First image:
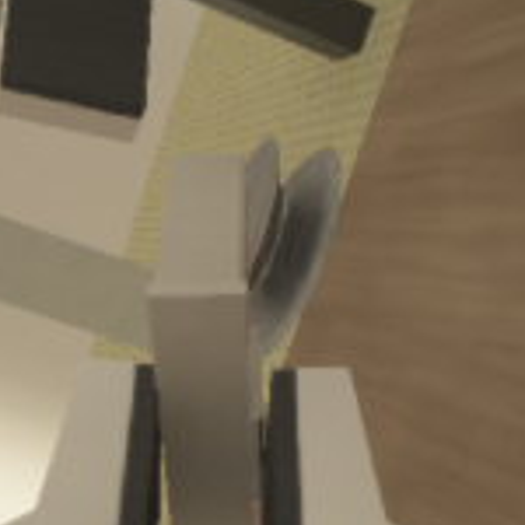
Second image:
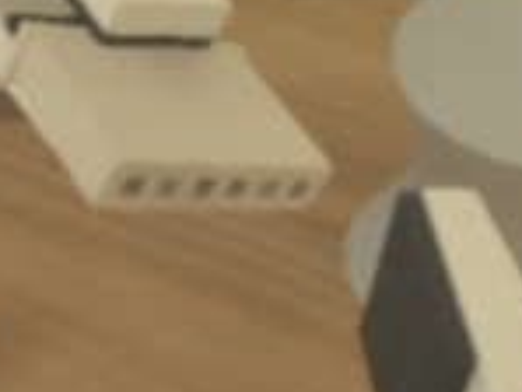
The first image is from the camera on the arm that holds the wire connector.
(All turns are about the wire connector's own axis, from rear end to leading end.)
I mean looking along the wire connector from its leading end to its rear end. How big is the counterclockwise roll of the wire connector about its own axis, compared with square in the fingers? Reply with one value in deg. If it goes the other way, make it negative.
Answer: -4
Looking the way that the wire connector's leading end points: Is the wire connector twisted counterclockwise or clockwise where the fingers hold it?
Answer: Counterclockwise
